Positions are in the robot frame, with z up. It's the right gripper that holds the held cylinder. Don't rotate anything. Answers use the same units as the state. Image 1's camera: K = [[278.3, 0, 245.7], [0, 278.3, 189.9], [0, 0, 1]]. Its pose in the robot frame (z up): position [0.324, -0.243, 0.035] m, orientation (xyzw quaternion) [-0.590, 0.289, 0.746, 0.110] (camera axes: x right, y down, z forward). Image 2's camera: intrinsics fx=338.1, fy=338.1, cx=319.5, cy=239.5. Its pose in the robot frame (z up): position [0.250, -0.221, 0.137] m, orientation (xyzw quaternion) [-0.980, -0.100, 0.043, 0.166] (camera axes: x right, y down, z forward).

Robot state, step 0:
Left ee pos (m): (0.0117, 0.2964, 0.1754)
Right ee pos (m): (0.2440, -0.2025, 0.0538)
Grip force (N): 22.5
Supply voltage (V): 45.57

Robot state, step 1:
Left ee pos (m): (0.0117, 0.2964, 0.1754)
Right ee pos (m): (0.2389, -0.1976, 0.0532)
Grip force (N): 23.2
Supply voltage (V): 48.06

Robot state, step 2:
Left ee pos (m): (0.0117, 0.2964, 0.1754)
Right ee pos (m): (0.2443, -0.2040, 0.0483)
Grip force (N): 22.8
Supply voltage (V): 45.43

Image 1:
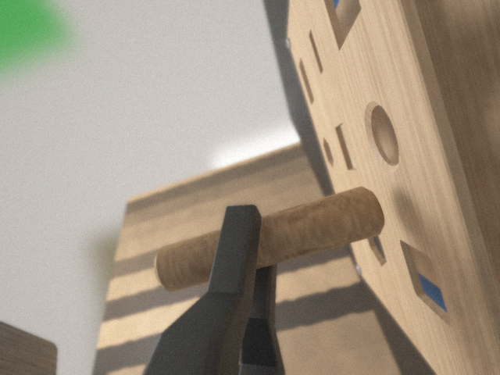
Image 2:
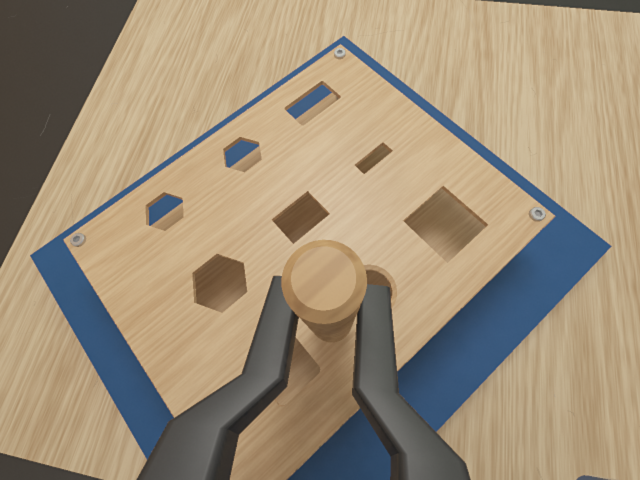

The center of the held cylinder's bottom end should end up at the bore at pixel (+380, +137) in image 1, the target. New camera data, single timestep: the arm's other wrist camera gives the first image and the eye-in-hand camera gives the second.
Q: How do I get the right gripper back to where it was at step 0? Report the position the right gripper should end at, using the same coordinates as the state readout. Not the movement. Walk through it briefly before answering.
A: Now at (0.2443, -0.2040, 0.0483)
Move by (-0.0003, 0.0015, 0.0055)
x: 0.2443 - 0.0003 = 0.2440
y: -0.2040 + 0.0015 = -0.2025
z: 0.0483 + 0.0055 = 0.0538
=> (0.2440, -0.2025, 0.0538)

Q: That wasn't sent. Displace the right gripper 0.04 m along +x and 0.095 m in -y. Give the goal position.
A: (0.2843, -0.2990, 0.0483)
